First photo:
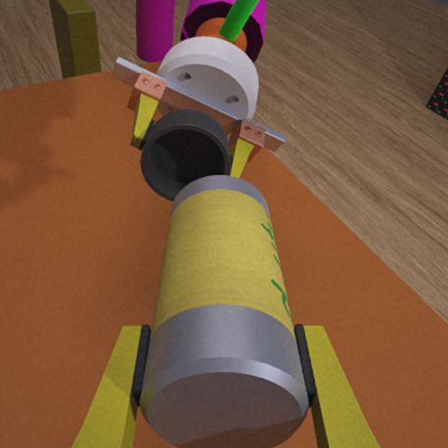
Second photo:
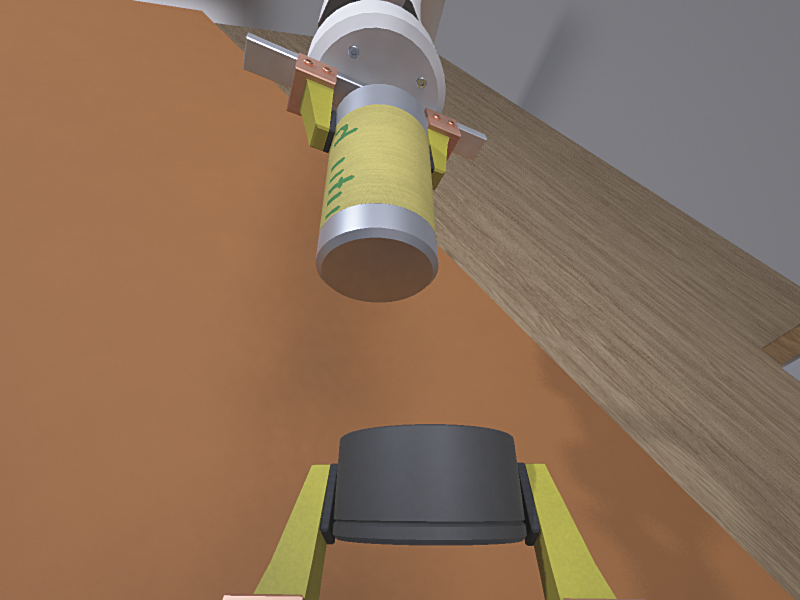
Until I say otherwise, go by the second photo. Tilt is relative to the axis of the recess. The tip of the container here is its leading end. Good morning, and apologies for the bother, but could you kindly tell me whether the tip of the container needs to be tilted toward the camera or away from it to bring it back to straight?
Away
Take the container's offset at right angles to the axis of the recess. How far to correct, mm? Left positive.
-15.1 mm
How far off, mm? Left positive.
15.1 mm
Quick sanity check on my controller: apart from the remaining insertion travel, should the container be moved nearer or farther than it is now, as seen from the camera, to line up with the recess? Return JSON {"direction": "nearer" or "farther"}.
{"direction": "farther"}
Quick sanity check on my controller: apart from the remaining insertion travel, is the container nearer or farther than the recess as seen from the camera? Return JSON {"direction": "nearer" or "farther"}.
{"direction": "nearer"}
